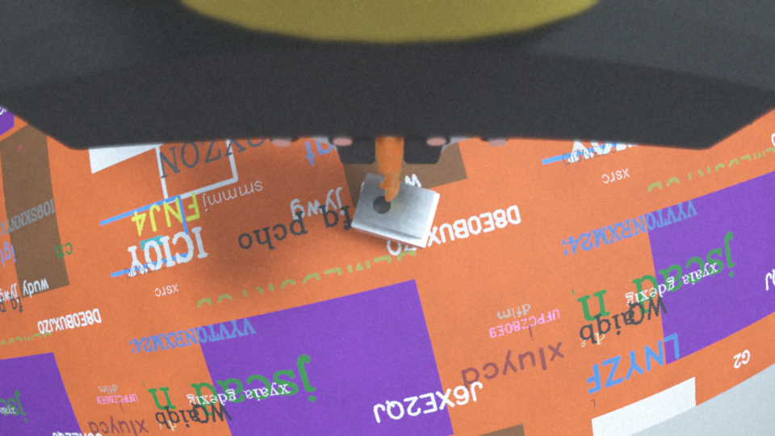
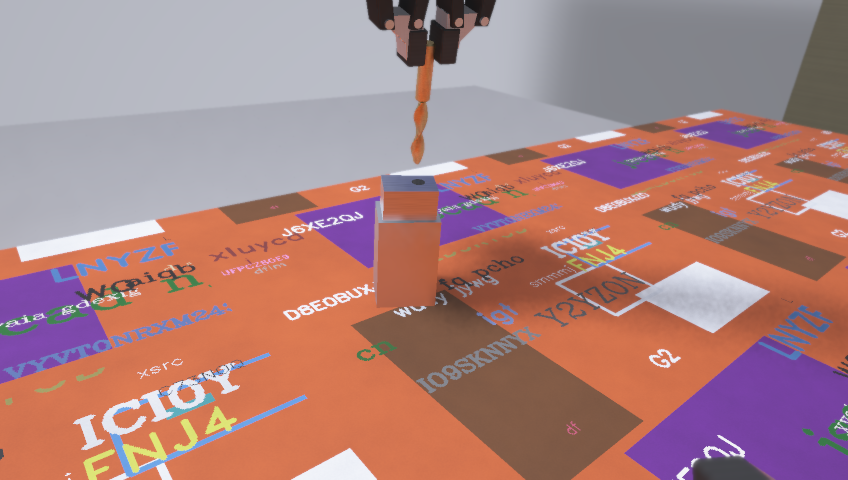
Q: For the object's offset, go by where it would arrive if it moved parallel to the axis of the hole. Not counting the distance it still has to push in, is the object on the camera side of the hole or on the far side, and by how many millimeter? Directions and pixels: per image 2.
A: On the camera side, 4.5 mm.
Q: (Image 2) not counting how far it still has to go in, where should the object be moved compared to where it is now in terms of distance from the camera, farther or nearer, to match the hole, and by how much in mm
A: farther, 4.5 mm
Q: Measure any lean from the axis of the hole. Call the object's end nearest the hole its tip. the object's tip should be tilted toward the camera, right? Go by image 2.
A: yes
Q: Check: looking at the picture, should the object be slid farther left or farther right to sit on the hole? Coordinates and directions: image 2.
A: Farther right
